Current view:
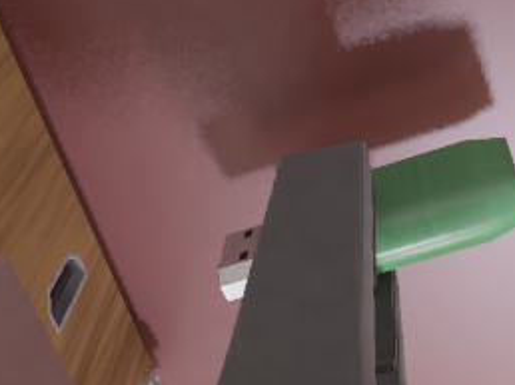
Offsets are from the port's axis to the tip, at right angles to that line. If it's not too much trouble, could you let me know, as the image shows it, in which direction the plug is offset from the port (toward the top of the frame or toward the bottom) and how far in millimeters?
Toward the bottom of the frame, 1 mm
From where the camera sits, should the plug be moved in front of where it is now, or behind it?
in front
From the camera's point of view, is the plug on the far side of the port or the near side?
The far side
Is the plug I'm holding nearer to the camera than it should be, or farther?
It's farther than it should be.
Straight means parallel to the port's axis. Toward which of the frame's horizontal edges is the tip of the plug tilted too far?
Toward the bottom edge
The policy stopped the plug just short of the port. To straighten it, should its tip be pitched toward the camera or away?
Its tip should be pitched toward the camera.
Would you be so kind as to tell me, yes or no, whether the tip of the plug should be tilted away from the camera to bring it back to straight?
No
